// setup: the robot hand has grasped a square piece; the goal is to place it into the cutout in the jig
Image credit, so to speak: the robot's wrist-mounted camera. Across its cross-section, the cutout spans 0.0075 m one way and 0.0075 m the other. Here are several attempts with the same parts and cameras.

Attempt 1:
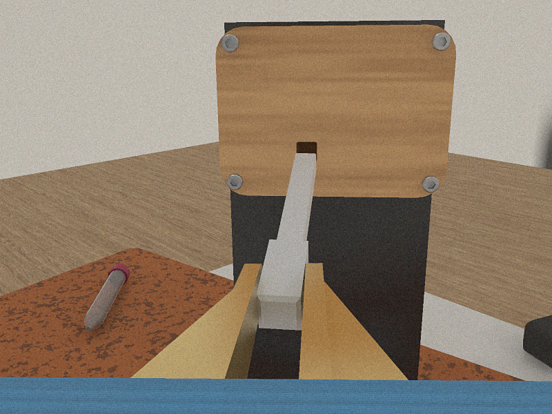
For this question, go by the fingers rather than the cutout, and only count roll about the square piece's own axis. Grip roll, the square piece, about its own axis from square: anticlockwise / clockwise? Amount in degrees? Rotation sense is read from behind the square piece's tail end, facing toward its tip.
0.6 deg clockwise

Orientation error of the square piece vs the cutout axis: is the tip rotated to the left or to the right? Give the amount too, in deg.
2.7 deg right

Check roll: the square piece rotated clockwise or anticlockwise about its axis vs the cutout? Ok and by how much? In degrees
0.3 deg anticlockwise

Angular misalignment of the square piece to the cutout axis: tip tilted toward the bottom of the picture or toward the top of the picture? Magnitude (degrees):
13.3 deg up

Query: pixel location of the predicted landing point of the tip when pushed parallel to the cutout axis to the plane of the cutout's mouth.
[306, 155]

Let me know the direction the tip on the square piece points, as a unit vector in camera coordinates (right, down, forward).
[0.12, -0.51, 0.85]

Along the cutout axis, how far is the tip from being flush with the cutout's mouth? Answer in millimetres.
Can't tell exactly from nearly end-on: probably 0 to 22 mm. A side view would settle it.

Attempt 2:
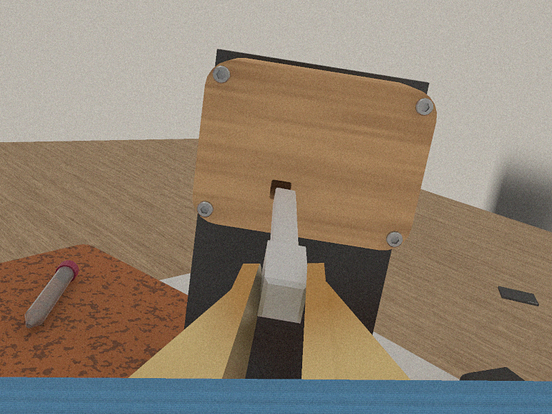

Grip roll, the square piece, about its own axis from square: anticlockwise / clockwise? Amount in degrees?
12.2 deg clockwise

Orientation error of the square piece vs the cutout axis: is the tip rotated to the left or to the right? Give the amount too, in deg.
1.5 deg left

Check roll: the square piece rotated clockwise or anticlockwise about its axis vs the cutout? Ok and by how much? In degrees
1.5 deg clockwise

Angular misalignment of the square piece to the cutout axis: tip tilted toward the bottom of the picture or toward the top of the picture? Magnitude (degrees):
1.9 deg up

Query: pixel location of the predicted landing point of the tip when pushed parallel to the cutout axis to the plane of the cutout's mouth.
[284, 192]

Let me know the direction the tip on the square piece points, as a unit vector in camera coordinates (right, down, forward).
[0.02, -0.31, 0.95]

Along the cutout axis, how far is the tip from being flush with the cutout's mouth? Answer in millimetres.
Can't tell exactly from nearly end-on: probably 0 to 18 mm. A side view would settle it.

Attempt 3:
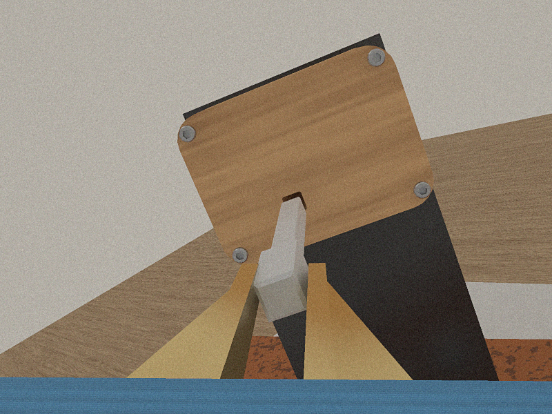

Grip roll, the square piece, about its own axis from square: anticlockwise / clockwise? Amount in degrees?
20.0 deg anticlockwise

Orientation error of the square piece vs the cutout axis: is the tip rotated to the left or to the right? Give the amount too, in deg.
0.4 deg left

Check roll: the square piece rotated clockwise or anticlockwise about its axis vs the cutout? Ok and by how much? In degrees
0.0 deg

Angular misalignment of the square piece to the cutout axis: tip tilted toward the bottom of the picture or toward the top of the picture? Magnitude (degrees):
0.2 deg down

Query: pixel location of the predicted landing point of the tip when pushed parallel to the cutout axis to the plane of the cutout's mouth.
[294, 203]

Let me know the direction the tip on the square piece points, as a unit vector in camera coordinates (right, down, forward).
[0.07, -0.25, 0.97]

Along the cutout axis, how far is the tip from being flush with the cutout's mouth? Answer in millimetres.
Can't tell exactly from nearly end-on: probably 0 to 17 mm. A side view would settle it.

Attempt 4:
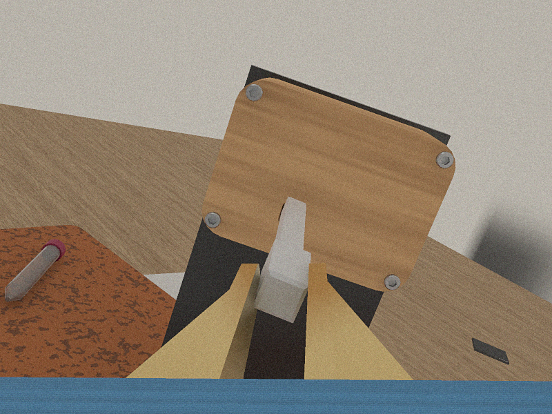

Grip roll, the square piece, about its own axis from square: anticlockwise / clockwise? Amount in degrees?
23.8 deg clockwise

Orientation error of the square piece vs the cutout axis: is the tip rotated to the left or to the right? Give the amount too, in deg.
0.0 deg

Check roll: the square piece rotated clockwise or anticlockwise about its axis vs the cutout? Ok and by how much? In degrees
3.0 deg clockwise

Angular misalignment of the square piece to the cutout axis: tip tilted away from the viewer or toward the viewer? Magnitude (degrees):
0.0 deg

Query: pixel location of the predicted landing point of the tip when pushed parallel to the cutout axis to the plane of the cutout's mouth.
[294, 203]

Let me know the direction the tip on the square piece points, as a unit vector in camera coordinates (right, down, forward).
[0.07, -0.25, 0.97]

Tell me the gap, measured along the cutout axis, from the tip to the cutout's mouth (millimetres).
7

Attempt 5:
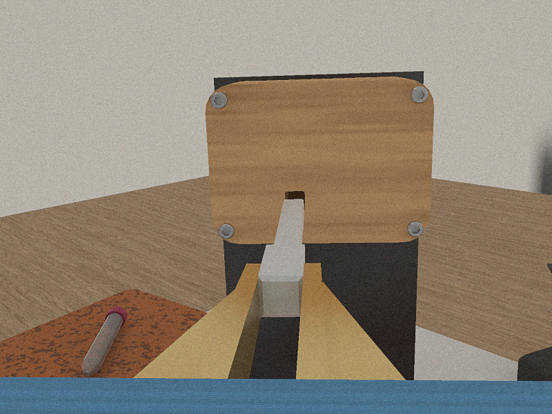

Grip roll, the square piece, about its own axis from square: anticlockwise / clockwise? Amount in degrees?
0.0 deg

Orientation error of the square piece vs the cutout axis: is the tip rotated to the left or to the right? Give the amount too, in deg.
0.0 deg

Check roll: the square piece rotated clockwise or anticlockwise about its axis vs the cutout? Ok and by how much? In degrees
0.0 deg

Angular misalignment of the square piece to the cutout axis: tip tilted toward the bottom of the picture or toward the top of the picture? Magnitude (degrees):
0.0 deg

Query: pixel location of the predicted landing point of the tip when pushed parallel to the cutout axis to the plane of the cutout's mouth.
[295, 200]

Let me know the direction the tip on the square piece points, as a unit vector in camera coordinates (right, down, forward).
[0.07, -0.25, 0.97]

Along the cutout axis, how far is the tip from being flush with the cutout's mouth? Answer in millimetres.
Can't tell exactly from nearly end-on: probably 0 to 22 mm. A side view would settle it.

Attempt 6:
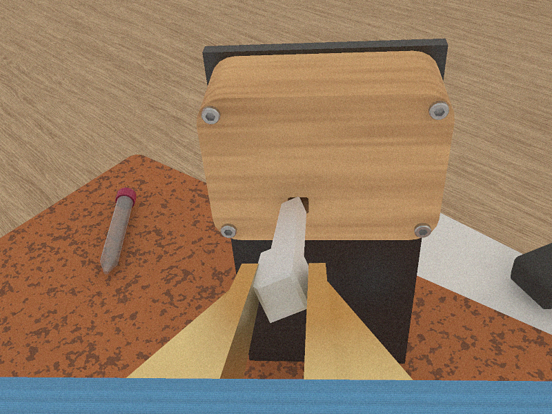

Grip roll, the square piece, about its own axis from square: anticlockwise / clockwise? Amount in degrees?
22.6 deg anticlockwise

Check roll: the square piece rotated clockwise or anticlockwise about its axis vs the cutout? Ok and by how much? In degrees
22.6 deg anticlockwise

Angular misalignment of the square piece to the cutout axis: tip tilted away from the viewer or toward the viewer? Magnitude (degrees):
24.5 deg away

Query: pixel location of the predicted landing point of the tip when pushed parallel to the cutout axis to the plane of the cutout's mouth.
[294, 205]

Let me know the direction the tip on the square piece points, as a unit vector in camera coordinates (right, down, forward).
[0.07, -0.25, 0.97]

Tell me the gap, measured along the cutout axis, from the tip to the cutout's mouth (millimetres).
2

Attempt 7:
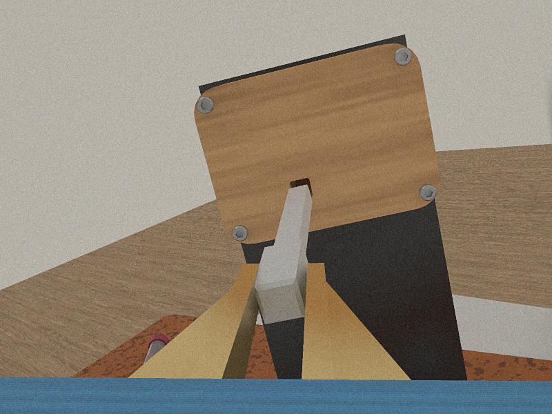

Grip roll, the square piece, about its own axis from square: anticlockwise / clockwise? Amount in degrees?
13.3 deg anticlockwise

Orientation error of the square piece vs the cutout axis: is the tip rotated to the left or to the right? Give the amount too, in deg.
2.3 deg right

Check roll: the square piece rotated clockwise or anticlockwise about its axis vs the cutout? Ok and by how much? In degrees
1.5 deg anticlockwise

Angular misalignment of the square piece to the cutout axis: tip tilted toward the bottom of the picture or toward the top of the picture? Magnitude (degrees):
4.4 deg up

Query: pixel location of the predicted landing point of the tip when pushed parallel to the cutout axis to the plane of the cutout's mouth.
[300, 189]

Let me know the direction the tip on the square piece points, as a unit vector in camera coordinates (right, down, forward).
[0.10, -0.33, 0.94]

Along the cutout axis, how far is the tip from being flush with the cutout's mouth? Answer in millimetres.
Can't tell exactly from nearly end-on: probably 0 to 21 mm. A side view would settle it.

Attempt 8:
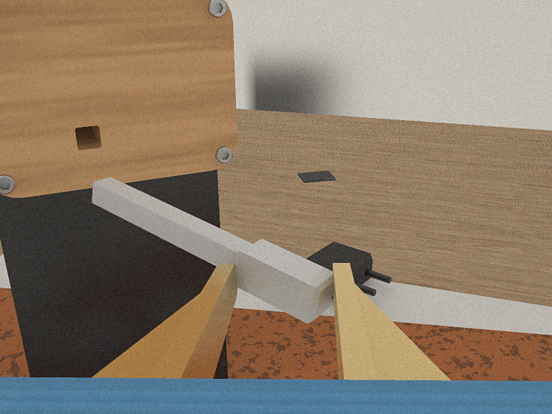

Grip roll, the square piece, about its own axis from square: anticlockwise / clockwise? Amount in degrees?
23.5 deg clockwise

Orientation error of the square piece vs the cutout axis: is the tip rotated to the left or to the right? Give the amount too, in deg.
28.0 deg left

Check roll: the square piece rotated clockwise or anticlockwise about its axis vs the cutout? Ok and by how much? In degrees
7.4 deg clockwise

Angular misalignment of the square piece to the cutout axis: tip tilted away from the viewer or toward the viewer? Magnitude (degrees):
19.6 deg toward

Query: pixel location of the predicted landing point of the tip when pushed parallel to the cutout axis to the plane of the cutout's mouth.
[94, 171]

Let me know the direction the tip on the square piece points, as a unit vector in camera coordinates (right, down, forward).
[-0.82, -0.35, 0.45]

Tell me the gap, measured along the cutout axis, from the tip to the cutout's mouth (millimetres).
19
